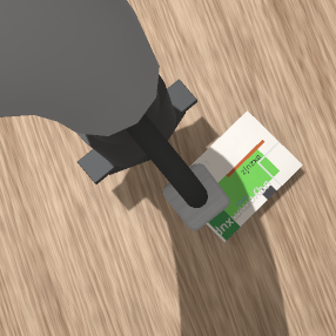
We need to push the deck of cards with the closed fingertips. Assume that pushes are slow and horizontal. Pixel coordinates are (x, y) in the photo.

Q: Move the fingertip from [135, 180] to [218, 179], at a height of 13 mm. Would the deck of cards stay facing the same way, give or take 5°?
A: No.
